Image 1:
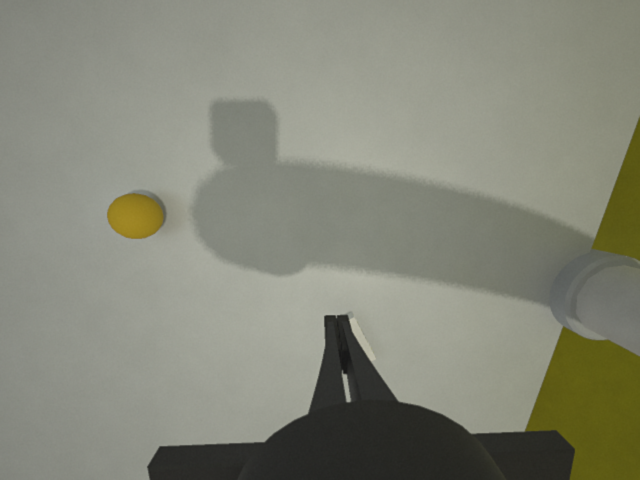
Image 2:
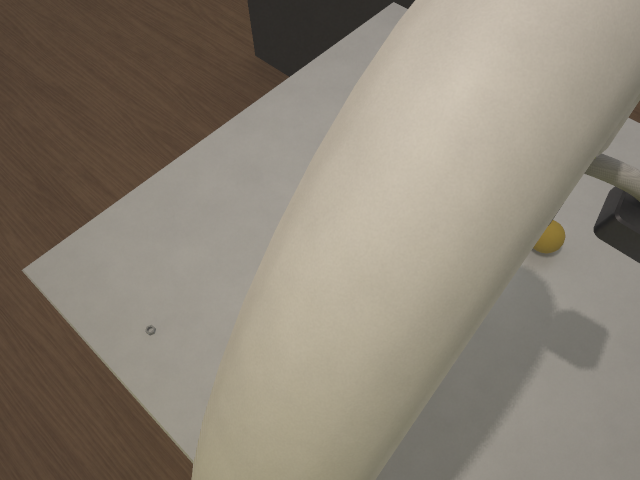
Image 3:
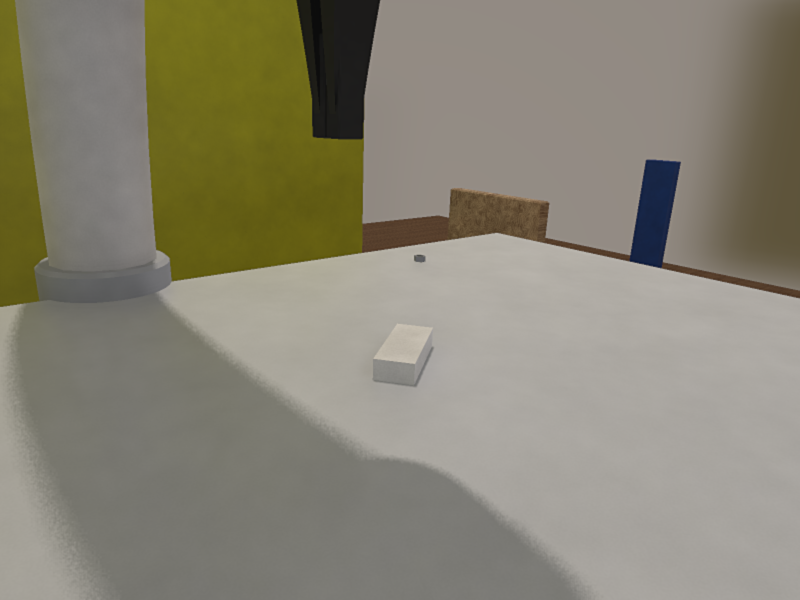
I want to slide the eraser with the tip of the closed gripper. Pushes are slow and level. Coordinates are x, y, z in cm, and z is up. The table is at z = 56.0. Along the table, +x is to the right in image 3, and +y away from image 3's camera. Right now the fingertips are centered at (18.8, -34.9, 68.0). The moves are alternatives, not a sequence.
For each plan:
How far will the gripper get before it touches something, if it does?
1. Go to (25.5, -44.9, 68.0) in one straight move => All the way
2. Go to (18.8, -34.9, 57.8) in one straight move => All the way
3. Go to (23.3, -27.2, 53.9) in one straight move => About 12.9 cm
